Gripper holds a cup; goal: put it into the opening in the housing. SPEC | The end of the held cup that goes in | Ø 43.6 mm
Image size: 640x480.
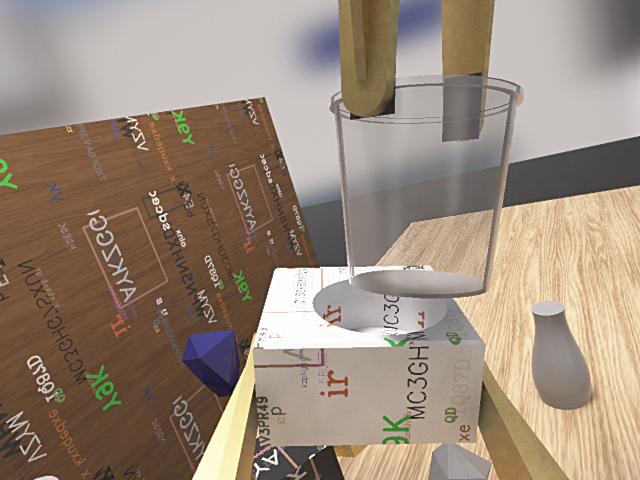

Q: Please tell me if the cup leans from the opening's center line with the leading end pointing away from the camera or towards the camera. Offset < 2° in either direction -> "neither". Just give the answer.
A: Towards
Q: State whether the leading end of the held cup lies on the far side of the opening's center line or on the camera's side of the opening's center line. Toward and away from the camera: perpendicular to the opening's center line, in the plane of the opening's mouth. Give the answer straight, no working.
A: Camera's side
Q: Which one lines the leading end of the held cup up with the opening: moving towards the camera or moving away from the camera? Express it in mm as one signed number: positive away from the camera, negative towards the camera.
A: 8.1
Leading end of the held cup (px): [417, 283]
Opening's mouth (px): [378, 301]
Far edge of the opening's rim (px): [381, 276]
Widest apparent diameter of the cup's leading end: 140 px
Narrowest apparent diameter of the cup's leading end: 26 px
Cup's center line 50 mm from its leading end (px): [421, 124]
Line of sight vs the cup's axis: 79.2°
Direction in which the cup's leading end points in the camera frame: [0.00, 1.00, 0.09]
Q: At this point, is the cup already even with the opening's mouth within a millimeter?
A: No
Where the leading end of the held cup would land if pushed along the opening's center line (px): [415, 314]
